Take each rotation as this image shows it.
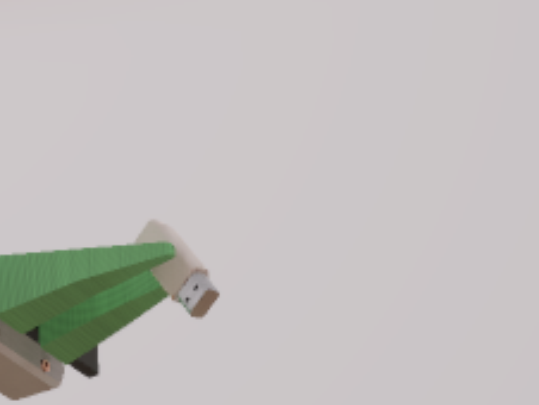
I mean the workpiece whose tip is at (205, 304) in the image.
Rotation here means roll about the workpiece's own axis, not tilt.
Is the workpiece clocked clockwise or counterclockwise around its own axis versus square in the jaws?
counterclockwise

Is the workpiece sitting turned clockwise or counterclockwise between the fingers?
counterclockwise
